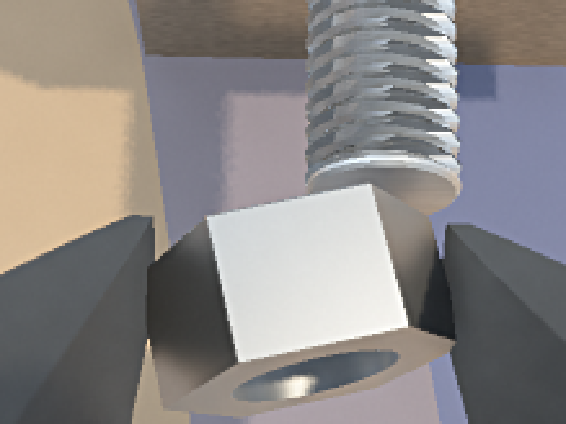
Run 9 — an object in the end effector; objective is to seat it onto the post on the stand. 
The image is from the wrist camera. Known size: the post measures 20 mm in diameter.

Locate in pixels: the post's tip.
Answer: x=382, y=195
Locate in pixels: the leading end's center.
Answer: x=284, y=244
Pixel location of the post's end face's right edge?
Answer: x=456, y=195
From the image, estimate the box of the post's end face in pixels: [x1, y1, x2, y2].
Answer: [310, 166, 456, 221]
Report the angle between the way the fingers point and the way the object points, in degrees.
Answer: 54°
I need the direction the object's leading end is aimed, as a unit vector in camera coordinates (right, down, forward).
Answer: [-0.22, -0.93, 0.30]
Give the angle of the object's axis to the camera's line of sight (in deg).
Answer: 72°
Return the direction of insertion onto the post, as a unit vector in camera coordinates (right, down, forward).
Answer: [0.02, -0.95, 0.32]
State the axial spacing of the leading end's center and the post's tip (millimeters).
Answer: 6.4 mm
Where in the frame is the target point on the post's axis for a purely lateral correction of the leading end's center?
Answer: x=383, y=244
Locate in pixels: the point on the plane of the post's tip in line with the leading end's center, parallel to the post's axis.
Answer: x=285, y=196
